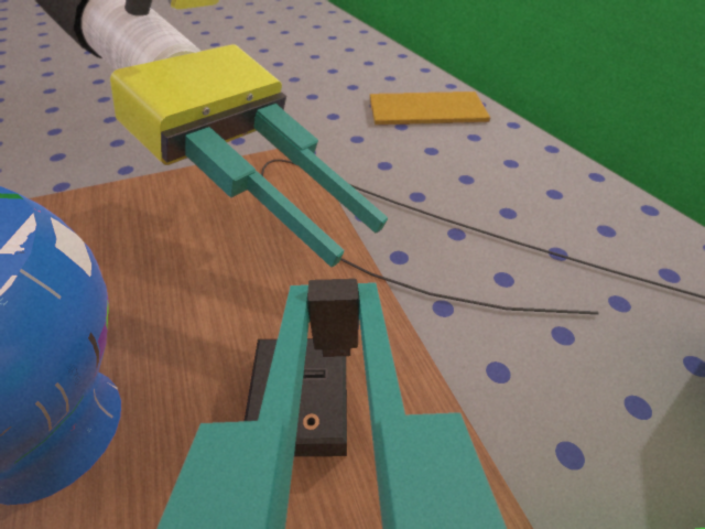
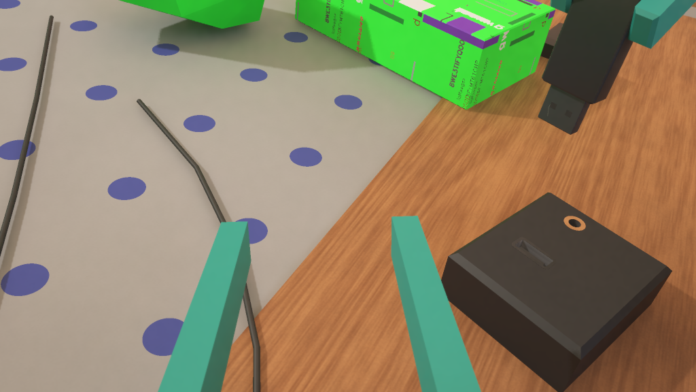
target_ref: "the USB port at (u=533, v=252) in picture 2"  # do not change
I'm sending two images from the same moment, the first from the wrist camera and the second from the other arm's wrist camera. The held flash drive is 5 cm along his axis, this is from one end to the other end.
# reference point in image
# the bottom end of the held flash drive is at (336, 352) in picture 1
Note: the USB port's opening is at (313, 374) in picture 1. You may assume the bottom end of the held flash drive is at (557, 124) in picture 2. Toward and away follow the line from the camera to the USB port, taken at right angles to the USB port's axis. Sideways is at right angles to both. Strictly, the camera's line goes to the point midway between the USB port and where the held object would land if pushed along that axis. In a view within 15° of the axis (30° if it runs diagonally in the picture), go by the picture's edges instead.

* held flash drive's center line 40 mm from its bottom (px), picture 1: (333, 304)
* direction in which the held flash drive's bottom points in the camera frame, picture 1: [0.00, 0.60, 0.80]
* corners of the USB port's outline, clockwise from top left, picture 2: (514, 245), (522, 239), (553, 260), (545, 267)
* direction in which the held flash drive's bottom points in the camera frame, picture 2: [-0.19, 0.81, 0.56]
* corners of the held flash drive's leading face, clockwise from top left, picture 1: (322, 347), (350, 346), (350, 356), (322, 357)

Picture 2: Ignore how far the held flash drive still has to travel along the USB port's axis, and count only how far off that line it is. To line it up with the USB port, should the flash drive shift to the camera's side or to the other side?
the camera's side
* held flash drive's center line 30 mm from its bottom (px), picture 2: (598, 31)
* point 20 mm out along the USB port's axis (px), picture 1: (311, 353)
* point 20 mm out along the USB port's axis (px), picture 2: (553, 206)

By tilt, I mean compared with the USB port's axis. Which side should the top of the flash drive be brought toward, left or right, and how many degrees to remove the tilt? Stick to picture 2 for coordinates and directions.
Left, 3°
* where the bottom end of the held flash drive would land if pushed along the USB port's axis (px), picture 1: (338, 393)
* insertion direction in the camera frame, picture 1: [0.00, 0.68, 0.73]
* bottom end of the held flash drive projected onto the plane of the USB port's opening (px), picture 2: (521, 218)
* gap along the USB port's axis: 38.9 mm

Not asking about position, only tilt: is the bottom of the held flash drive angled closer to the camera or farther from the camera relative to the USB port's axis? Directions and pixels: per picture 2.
closer
